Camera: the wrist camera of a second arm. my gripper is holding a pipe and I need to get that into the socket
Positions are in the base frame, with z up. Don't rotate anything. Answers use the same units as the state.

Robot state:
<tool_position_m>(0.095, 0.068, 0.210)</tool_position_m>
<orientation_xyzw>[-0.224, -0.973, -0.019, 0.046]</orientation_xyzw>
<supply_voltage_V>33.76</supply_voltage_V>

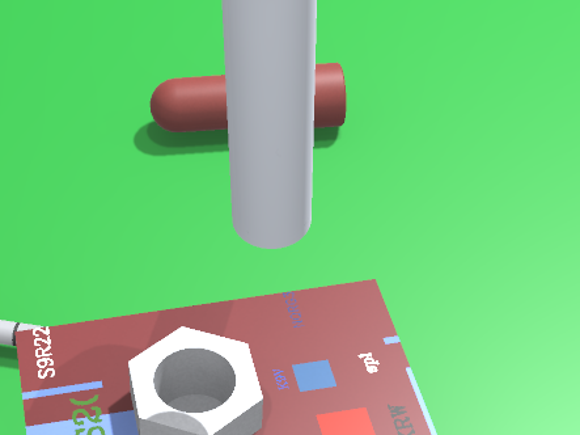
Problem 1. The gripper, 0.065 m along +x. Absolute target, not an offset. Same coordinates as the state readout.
(0.160, 0.068, 0.210)
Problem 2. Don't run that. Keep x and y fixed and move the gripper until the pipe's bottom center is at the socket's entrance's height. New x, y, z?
(0.095, 0.068, 0.167)
